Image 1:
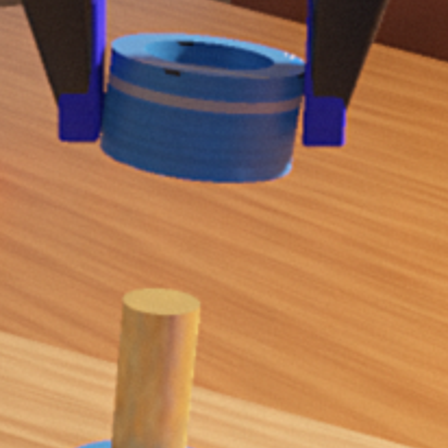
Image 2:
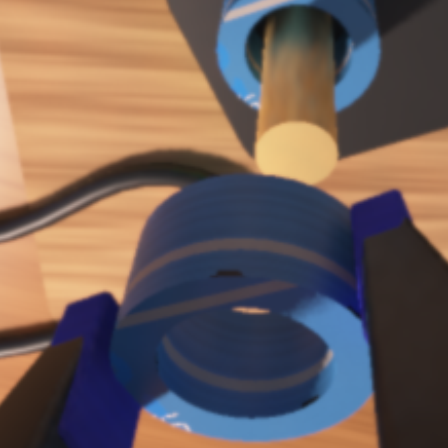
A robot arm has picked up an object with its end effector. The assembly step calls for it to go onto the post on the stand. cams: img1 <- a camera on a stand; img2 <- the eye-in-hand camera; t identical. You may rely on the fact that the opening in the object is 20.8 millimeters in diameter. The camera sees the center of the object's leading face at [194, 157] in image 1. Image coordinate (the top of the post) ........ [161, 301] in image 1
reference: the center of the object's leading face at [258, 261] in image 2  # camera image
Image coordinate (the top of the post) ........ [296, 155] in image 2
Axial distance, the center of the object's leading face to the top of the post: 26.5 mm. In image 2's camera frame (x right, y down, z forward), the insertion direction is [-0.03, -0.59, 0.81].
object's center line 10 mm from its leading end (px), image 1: [203, 96]
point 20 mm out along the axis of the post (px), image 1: [172, 186]
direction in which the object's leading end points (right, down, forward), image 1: [-0.09, 0.91, 0.40]
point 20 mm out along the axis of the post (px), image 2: [294, 242]
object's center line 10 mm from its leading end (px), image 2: [251, 321]
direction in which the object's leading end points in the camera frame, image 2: [0.00, -0.62, 0.79]
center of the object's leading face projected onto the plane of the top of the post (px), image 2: [266, 141]
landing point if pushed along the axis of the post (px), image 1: [179, 311]
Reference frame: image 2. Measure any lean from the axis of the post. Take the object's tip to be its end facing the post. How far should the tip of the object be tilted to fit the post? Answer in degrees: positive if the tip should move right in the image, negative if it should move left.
-1.8°
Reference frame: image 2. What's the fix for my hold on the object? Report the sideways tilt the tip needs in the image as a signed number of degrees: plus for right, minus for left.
-1.8°
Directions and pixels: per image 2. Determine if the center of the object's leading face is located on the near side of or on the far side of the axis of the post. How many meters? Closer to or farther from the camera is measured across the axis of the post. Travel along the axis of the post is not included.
0.0025 m to the near side
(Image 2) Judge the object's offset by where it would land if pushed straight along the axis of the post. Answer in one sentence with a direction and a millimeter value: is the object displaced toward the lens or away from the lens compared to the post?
It is displaced 2.5 mm toward the lens.
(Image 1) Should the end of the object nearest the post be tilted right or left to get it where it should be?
right
